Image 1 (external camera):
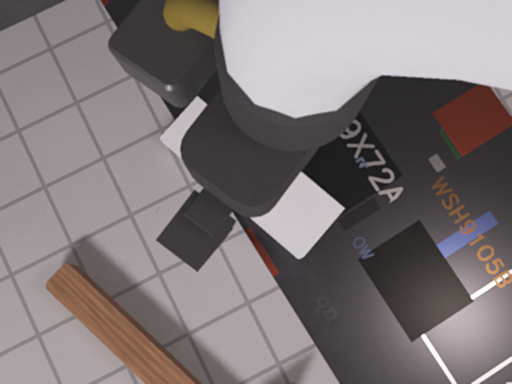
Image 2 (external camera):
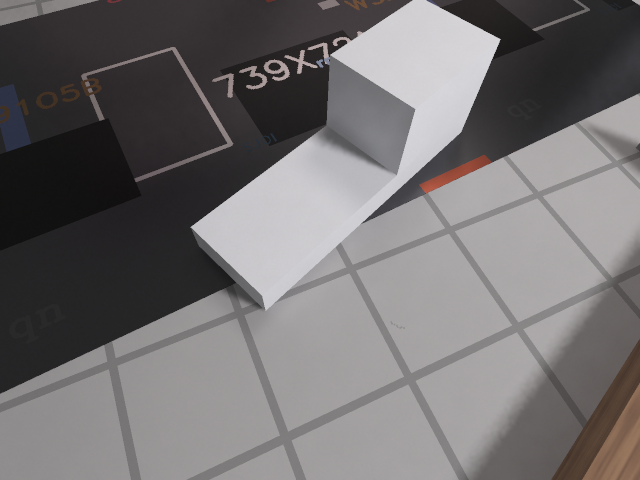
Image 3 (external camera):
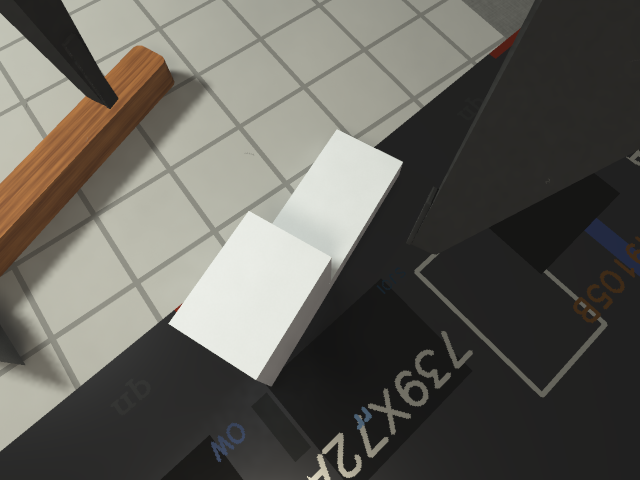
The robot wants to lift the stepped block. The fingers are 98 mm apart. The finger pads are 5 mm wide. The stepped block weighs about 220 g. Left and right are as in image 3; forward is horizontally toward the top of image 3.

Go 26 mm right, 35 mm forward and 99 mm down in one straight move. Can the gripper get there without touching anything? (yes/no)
yes
